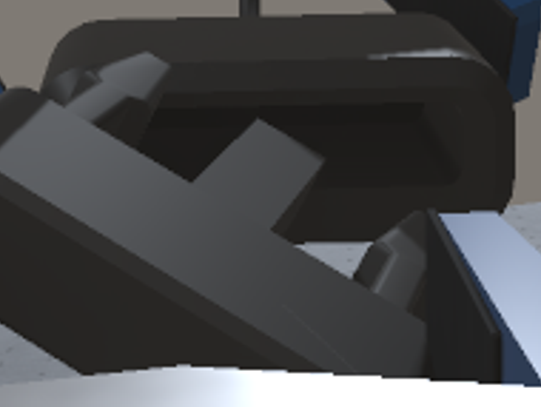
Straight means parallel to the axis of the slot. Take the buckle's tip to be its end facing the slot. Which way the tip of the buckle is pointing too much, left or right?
It points too much to the right.
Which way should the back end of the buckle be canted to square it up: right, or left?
It should be canted right.
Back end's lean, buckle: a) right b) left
b
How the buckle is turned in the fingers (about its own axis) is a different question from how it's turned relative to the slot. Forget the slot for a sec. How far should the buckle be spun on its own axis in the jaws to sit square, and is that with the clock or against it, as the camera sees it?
28 degrees against the clock
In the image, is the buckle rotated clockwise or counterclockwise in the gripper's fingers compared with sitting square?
clockwise
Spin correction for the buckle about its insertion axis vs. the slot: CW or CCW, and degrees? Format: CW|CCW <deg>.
CCW 28
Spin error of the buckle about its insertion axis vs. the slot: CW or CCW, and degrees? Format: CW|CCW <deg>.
CW 28
